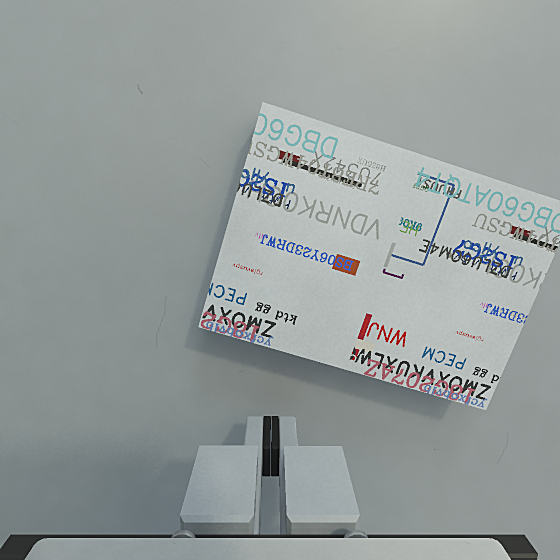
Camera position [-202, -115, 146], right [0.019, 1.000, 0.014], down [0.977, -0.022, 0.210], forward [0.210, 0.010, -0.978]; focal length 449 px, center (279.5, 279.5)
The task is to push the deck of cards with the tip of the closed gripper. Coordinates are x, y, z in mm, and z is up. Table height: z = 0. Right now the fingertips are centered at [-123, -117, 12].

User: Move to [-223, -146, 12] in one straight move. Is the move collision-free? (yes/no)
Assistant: no

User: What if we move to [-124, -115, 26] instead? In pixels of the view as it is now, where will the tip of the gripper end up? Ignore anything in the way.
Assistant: [278, 452]
